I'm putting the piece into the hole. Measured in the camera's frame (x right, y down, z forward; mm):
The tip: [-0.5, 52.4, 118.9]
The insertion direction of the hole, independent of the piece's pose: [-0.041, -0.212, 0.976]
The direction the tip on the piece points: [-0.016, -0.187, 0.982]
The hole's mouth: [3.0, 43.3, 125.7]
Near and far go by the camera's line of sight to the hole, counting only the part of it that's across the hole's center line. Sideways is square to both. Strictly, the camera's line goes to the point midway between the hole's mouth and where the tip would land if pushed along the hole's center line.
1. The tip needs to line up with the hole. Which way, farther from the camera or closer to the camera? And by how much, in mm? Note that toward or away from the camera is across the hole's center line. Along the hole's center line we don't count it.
closer, 7.2 mm

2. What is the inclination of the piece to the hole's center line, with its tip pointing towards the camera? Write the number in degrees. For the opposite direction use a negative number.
-2

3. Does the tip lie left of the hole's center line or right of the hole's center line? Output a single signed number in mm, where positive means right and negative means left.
-4.4

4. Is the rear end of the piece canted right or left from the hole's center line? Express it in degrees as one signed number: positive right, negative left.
-1
